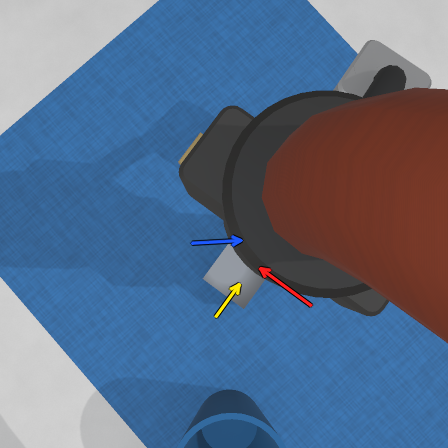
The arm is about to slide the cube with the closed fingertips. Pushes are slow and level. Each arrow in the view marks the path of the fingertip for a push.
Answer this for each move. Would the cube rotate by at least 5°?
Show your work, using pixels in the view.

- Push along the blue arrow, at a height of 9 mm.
Center of mass: (237, 272)
Path: (192, 243) to (240, 240)
Looking along the push, its line passes 23 mm left of the center of mass.
Pushing on the left turns it clockwise.
Answer: Yes.
